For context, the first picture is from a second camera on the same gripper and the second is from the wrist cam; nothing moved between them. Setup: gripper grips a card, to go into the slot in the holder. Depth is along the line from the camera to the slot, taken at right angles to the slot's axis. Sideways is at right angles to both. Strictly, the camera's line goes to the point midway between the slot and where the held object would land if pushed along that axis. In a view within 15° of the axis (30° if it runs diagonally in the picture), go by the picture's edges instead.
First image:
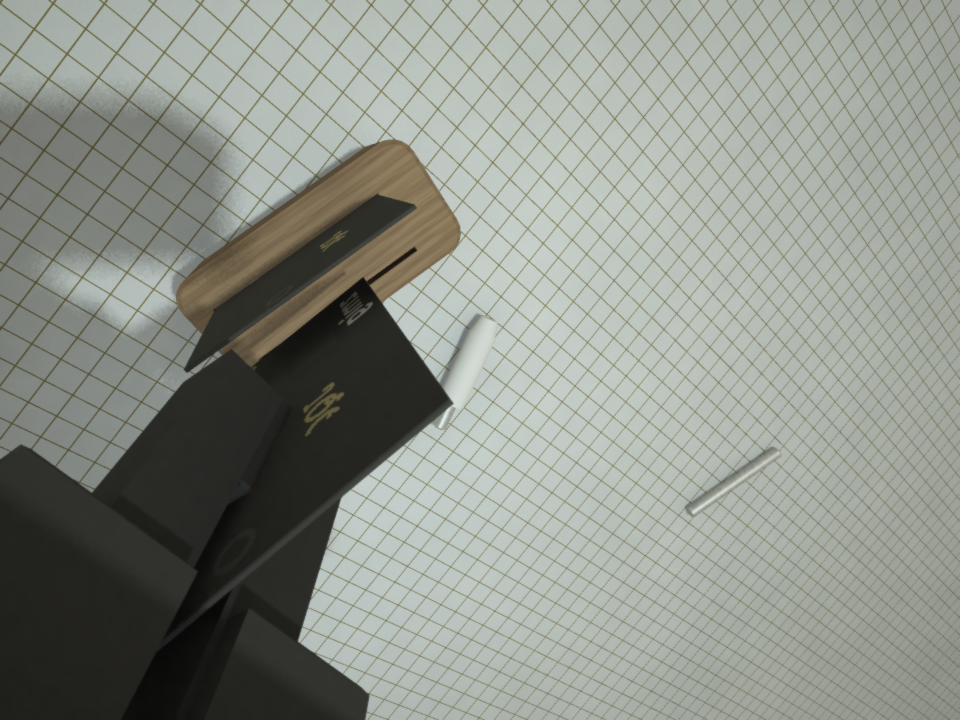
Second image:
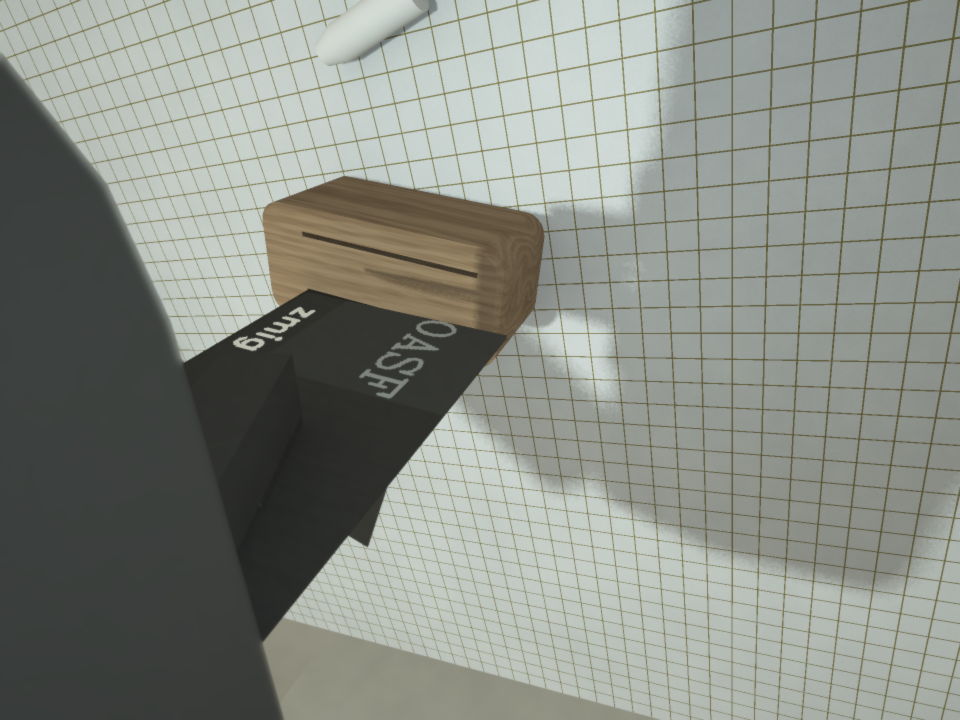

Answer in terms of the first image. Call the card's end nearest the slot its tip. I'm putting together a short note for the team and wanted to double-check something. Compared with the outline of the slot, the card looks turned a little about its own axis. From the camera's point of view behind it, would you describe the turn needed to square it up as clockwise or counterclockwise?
Clockwise

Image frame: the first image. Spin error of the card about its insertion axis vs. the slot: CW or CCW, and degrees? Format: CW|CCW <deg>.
CCW 3

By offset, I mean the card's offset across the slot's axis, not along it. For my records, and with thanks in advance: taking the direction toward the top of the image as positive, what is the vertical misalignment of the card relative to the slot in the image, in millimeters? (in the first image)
-5.2 mm

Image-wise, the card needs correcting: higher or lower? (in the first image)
Higher
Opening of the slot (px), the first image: (339,304)
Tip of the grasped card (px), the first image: (279,346)
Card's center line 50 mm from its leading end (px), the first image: (275,427)
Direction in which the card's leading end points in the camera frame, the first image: [-0.31, -0.29, 0.90]
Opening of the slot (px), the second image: (385,253)
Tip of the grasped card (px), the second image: (401,313)
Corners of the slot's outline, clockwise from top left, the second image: (304,231), (474,272), (473,277), (305,236)
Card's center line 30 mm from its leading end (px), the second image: (326,374)
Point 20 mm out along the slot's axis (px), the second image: (342,279)
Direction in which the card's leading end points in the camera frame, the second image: [0.38, -0.47, 0.80]
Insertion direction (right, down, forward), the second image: [0.38, -0.47, 0.80]
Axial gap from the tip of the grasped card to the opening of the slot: 20.5 mm
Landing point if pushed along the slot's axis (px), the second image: (439,282)
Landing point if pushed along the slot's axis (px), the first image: (280,326)

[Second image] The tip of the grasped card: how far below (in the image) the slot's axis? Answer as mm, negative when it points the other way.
14.6

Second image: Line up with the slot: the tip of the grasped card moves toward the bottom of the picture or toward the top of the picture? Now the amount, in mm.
Up, 14.6 mm

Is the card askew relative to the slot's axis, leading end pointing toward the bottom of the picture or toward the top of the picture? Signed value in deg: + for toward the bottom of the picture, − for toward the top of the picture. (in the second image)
0
